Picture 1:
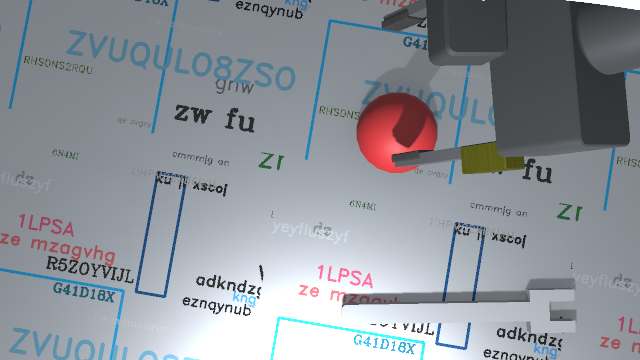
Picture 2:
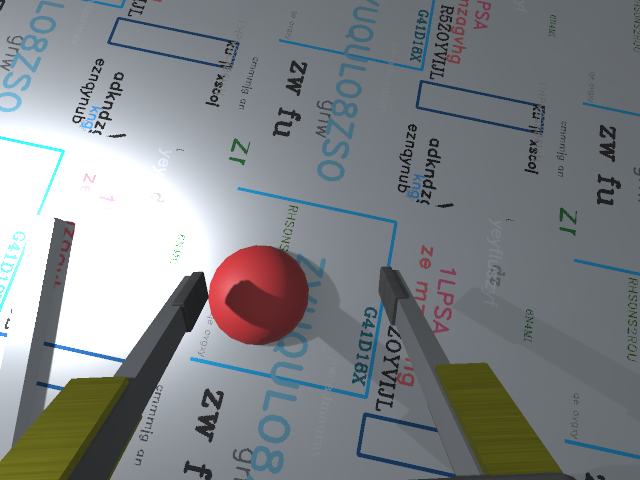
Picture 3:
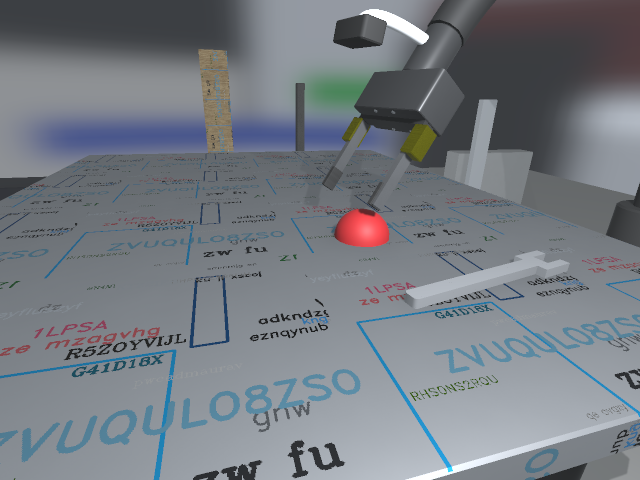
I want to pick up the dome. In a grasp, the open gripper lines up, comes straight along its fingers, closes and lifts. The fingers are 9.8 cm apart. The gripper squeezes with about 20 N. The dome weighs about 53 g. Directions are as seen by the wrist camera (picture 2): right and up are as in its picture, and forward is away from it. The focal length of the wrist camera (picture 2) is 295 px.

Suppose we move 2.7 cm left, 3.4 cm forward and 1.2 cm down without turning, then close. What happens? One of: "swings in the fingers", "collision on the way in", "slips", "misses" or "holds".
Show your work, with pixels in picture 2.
Open fingertips: (185, 295) and (329, 291)
Their height above the table: 0.9 cm
Way in: clear.
The fingers overlap it by 2.7 cm from their tips.
Width at the pads: 6.7 cm
Once gripped, the pads press on it about 15° from head-on.
Weight: about 53 g
Center of mass: (257, 293)
The pads can hold that.
Answer: holds

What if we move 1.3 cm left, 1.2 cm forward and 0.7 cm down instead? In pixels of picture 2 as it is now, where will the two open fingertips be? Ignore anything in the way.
(193, 293) and (354, 288)

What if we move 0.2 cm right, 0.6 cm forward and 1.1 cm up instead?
(213, 264) and (380, 259)
